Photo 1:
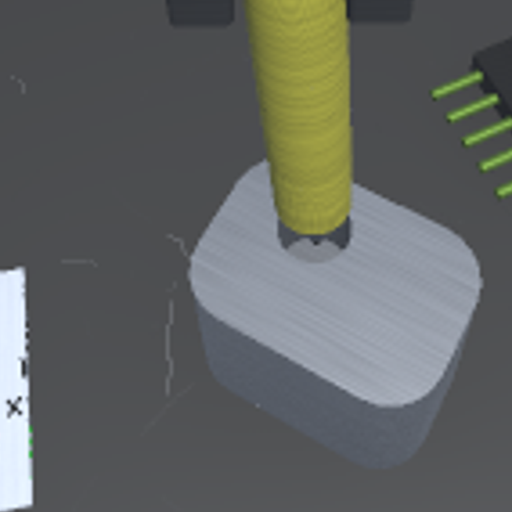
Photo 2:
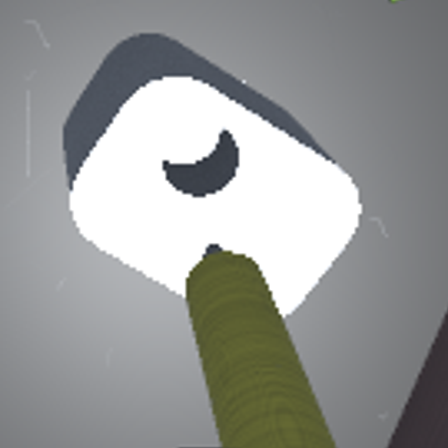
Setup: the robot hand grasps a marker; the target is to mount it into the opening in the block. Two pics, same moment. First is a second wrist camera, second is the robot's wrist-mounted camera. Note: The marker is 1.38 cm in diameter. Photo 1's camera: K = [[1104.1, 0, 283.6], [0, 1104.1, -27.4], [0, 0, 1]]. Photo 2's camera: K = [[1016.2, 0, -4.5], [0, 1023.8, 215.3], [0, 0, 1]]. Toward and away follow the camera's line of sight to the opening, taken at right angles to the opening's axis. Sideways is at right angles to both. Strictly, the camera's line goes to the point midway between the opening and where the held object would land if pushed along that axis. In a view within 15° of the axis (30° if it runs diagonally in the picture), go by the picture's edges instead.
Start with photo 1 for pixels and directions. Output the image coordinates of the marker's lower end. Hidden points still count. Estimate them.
(316,241)

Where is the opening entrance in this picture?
(314,227)

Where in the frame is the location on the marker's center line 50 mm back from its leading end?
(304,104)

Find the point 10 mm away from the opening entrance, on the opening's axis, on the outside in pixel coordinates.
(314,205)

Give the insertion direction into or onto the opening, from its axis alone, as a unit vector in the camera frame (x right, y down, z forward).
[0.02, 0.62, 0.78]

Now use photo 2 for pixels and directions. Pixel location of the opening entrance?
(200,160)

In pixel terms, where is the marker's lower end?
(211,245)

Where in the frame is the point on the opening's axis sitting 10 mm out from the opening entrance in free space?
(209,176)

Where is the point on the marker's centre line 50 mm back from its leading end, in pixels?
(257,386)

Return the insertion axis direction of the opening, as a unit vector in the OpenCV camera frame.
[0.02, -0.36, 0.93]

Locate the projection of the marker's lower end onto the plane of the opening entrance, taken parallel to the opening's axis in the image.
(196,212)

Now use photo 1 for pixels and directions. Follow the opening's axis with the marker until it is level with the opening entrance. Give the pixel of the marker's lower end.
(316,278)

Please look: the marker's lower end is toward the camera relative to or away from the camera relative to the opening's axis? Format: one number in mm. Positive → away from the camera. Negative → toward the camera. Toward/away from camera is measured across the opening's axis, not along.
-11.0

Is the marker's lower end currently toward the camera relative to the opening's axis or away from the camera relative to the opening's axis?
Toward

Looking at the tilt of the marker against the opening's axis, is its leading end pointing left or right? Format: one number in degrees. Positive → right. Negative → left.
3

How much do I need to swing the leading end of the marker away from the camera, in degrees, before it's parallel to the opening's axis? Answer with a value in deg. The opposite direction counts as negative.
-1
